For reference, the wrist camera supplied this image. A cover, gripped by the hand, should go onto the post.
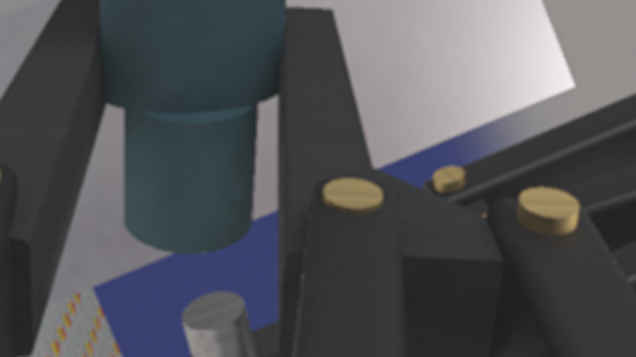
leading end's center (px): (188, 220)
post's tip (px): (213, 310)
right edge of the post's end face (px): (243, 301)
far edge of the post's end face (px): (208, 294)
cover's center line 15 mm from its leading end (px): (191, 101)
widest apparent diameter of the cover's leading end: 129 px
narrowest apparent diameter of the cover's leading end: 67 px
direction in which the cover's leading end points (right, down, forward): [-0.06, 0.91, 0.41]
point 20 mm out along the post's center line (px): (172, 163)
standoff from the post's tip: 12.5 mm
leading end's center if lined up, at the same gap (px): (188, 220)
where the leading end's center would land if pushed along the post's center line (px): (213, 310)
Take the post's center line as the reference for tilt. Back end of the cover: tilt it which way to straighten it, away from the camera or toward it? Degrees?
Away from the camera, 4°
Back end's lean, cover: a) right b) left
a
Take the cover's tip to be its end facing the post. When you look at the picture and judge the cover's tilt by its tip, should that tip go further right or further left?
The tip should go further right.
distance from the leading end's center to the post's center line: 0.0 mm
